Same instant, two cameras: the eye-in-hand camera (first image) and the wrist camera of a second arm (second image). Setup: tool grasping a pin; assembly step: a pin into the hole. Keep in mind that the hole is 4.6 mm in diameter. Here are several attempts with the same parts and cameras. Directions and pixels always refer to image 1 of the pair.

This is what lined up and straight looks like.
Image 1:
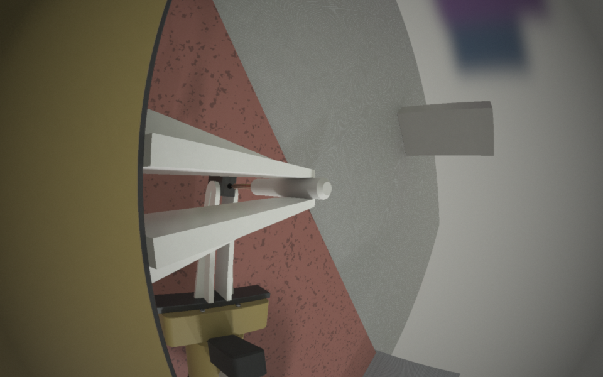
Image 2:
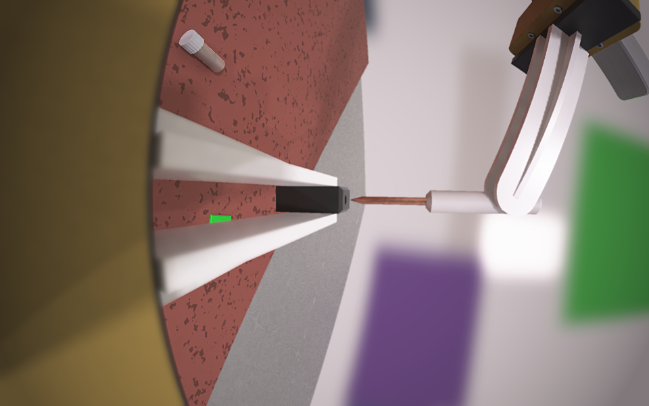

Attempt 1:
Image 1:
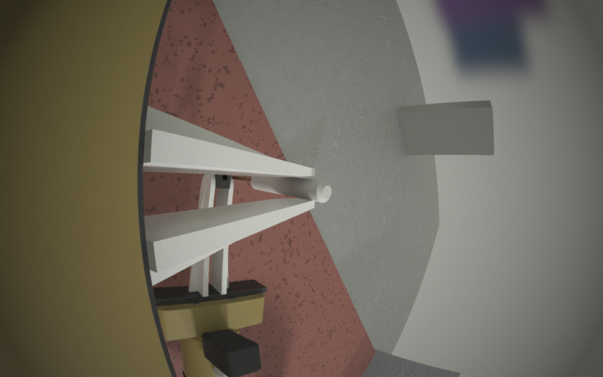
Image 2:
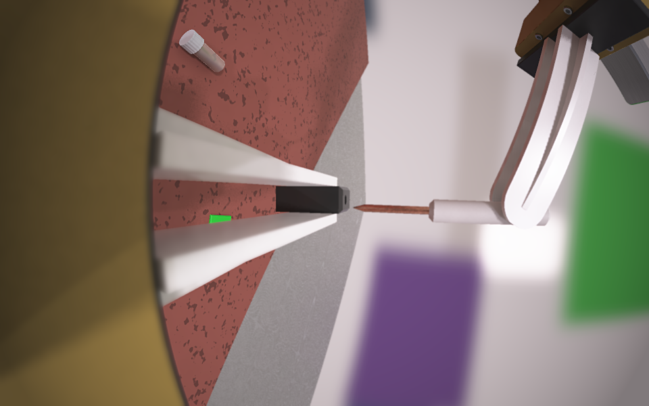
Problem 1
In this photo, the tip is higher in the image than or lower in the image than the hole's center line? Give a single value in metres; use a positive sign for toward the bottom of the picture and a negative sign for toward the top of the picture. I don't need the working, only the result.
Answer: 0.000

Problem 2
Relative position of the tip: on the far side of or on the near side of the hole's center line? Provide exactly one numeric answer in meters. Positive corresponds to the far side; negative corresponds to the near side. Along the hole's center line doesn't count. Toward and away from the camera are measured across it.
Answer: 0.004
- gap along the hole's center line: 0.004 m

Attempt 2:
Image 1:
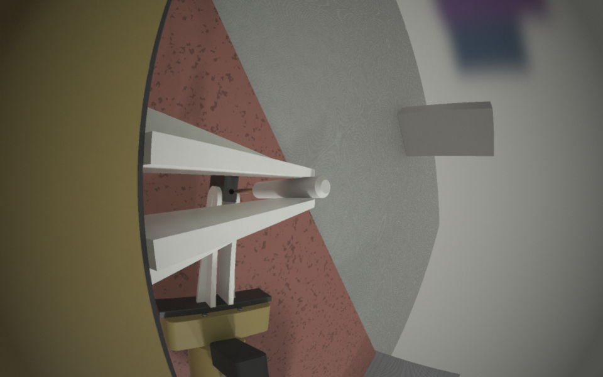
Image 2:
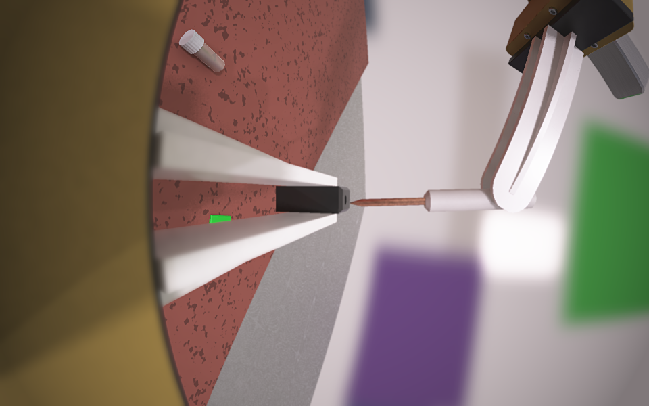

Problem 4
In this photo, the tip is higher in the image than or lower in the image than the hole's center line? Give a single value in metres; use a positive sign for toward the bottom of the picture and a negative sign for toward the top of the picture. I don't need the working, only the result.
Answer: 0.000

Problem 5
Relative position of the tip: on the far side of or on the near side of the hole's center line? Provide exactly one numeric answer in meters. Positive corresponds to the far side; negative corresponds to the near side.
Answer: 0.002
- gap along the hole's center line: 0.002 m

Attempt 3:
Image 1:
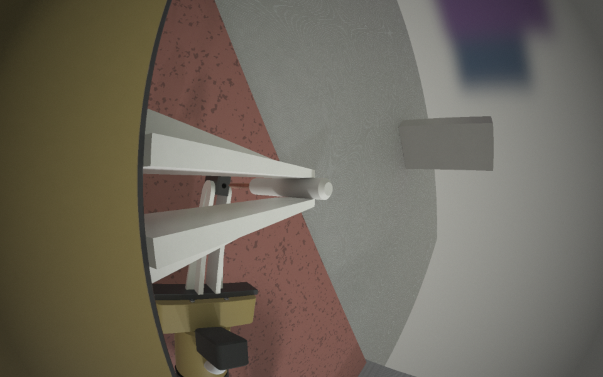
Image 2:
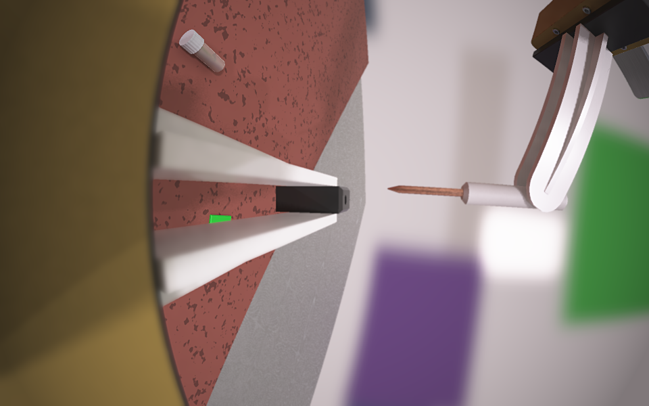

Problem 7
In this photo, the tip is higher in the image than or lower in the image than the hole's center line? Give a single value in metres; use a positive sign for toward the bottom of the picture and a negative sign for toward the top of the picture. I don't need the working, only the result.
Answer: 0.000

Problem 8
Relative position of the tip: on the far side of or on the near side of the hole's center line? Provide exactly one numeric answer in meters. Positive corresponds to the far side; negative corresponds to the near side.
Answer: -0.006
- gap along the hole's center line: 0.020 m
